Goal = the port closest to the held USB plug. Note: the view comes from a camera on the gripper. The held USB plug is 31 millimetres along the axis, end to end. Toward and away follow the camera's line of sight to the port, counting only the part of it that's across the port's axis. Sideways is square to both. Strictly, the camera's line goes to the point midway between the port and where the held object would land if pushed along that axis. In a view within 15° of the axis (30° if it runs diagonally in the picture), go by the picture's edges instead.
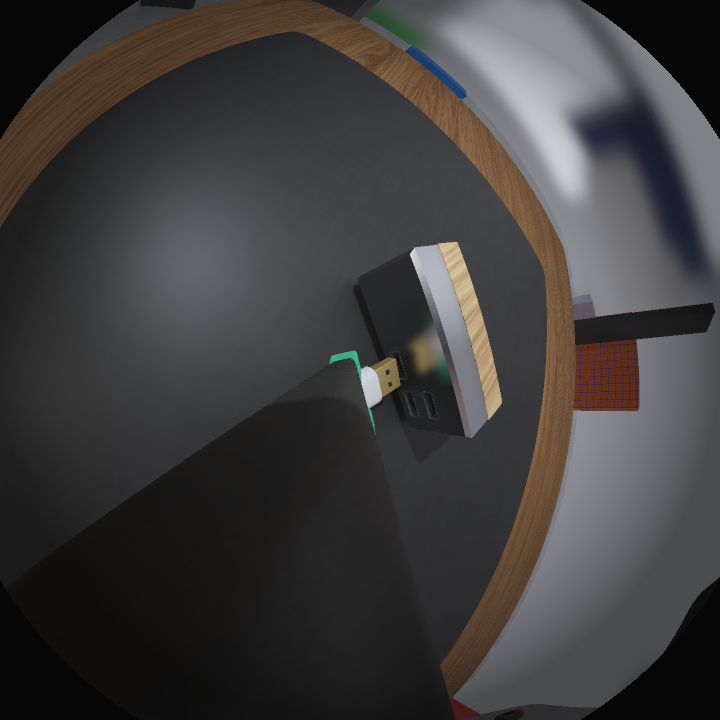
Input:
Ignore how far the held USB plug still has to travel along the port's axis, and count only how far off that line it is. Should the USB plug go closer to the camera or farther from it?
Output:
Farther
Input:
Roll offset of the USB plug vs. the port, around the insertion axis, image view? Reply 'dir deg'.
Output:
cw 12
